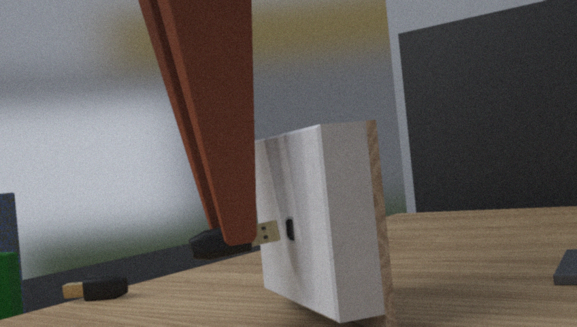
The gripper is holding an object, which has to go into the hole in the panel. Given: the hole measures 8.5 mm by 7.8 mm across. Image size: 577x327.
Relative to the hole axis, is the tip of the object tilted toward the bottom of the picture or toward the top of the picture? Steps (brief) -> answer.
Tip at (276, 230)
30 mm back along its center line: (202, 246)
If it were straight, that would be at (202, 240)
The difference has a component of 5.8 px toward the bottom of the picture
At about 2.63 px/mm, that's 5.8 / 2.63 = 2.2 mm
Its tail end leans asin(2.2 / 30) = 4° that way, so its tip points toward the top of the picture
Answer: up
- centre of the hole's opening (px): (289, 229)
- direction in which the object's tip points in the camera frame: [0.95, -0.17, 0.26]
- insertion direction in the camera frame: [0.93, -0.09, 0.35]
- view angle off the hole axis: 70°
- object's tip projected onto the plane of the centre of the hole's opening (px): (289, 228)
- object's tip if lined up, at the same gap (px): (276, 231)
